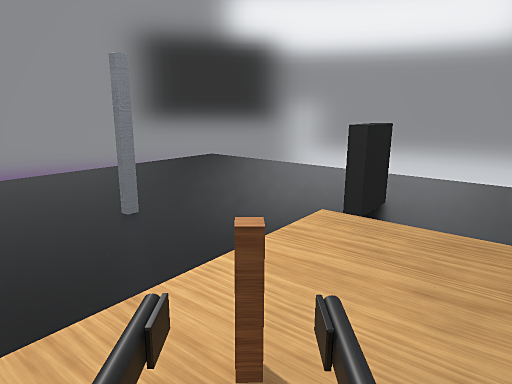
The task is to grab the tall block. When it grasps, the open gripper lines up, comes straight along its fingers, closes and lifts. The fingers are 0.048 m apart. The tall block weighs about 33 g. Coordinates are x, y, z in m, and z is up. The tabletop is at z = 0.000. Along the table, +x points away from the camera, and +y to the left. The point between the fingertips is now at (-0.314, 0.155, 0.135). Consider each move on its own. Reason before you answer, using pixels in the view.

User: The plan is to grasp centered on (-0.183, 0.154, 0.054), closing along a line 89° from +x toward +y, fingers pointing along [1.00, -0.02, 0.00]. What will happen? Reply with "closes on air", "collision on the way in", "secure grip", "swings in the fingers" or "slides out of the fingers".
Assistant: Open fingertips: (219, 308) and (283, 309)
Their height above the table: 0.054 m
Way in: clear.
The fingers overlap it by 0.013 m from their tips.
Width at the pads: 0.020 m
Once gripped, the pads press on it head-on.
Weight: about 33 g
Center of mass: (249, 300)
The pads can hold that.
Answer: secure grip

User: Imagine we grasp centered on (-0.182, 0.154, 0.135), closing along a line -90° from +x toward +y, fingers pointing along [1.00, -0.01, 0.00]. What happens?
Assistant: Open fingertips: (217, 204) and (286, 205)
Their height above the table: 0.135 m
Way in: clear.
Between the pads: nothing. They close 0.005 m to the side of it.
Answer: The fingers miss it, and close on air.
